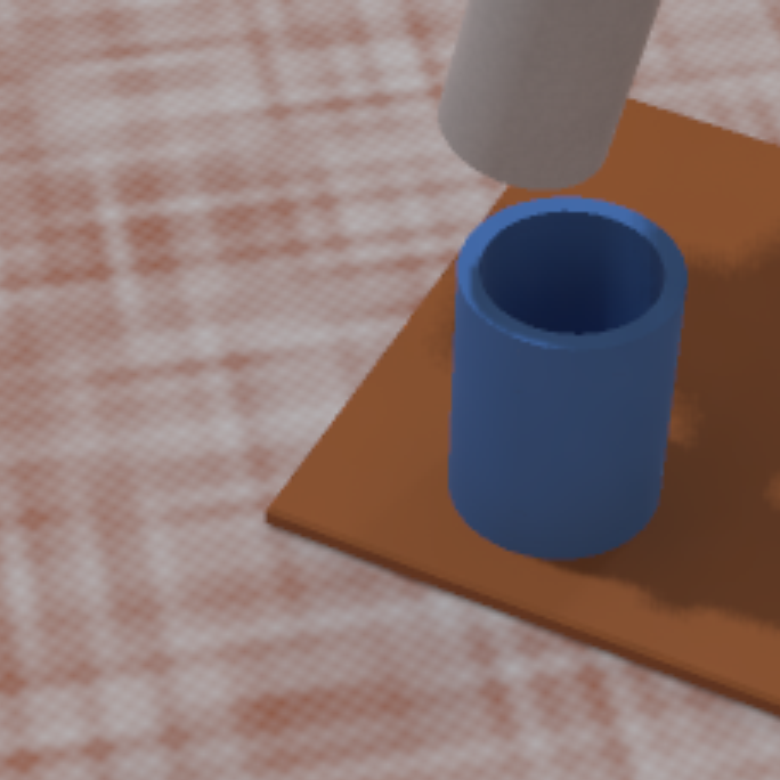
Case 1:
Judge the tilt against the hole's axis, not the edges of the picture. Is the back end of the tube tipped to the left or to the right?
right
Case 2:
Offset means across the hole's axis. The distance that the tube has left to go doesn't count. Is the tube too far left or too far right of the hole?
left
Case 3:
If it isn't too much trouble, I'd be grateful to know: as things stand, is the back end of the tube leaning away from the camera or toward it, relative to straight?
Toward
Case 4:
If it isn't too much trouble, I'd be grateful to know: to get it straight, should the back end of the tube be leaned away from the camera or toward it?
Away
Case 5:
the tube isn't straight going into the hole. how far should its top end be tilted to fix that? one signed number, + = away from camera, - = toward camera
+3°
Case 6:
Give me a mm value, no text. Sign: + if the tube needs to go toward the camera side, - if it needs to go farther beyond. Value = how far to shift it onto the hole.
-0.9
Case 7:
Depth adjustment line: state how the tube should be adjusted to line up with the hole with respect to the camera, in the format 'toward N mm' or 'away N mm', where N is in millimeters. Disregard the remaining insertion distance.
away 0.9 mm
